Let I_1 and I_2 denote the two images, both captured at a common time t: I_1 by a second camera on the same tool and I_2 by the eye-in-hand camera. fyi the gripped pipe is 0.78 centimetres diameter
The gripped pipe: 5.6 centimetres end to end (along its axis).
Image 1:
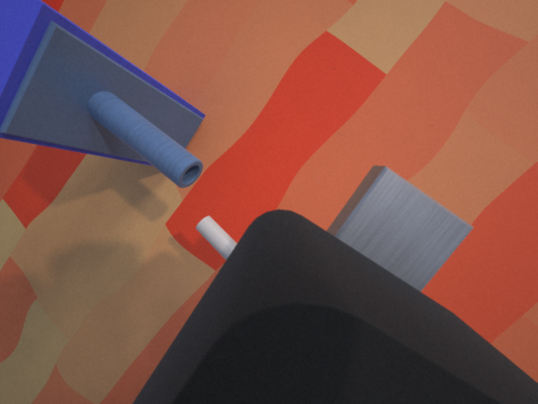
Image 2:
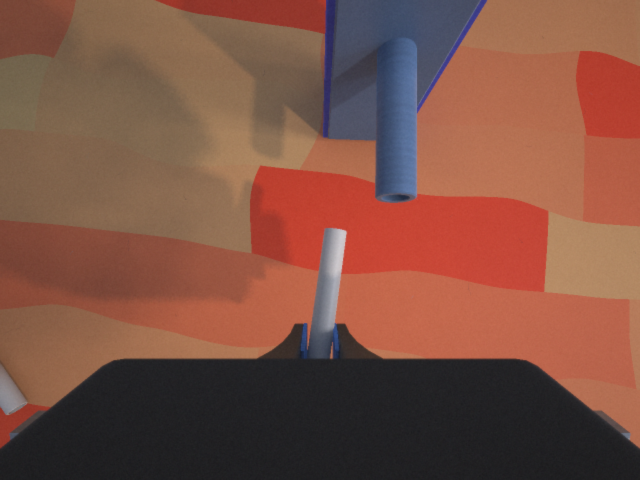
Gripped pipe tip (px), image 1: (203, 222)
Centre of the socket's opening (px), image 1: (191, 174)
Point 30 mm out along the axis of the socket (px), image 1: (255, 225)
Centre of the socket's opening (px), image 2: (395, 198)
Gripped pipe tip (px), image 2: (335, 230)
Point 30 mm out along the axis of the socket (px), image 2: (394, 298)
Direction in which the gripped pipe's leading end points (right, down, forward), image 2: [0.14, -0.98, 0.12]
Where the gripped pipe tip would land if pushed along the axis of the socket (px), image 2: (336, 206)
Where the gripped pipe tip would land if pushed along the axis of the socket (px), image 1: (188, 210)
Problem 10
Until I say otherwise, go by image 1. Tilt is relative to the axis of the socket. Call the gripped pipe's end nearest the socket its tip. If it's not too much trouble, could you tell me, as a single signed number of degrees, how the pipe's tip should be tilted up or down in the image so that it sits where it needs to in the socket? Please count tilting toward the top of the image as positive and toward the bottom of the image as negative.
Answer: -5.9°
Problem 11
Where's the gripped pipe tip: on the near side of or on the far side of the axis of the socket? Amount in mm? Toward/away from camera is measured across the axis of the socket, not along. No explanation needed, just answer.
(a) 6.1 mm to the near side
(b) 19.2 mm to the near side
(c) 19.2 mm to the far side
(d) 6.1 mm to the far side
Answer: c
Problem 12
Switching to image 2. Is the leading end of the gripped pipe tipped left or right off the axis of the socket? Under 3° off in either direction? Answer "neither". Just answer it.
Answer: Right
